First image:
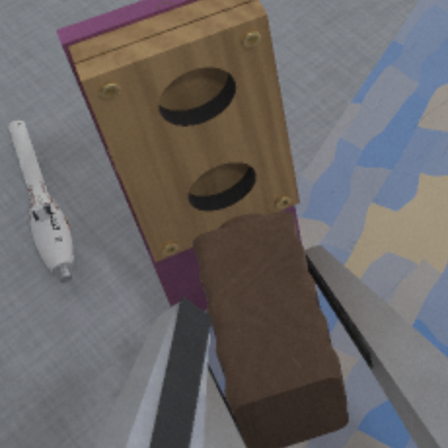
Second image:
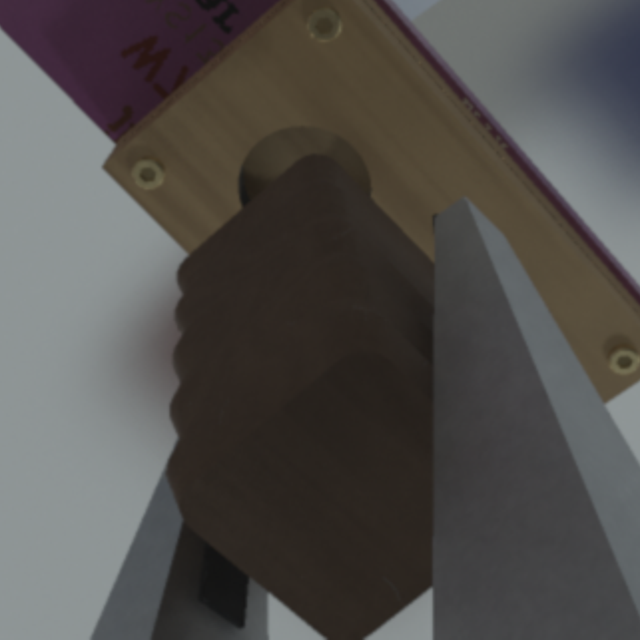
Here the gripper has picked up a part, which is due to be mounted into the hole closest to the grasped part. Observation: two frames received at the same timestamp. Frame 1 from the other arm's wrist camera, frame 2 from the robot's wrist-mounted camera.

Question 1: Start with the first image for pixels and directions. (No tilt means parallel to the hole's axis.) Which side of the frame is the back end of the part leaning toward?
Left
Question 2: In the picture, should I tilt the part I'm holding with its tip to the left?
Yes
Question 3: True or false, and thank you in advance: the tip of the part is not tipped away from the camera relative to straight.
False
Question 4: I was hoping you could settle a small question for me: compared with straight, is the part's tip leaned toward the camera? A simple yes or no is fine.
No
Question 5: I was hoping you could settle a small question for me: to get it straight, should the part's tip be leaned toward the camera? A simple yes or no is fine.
Yes
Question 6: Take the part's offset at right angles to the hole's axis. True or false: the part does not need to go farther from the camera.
False
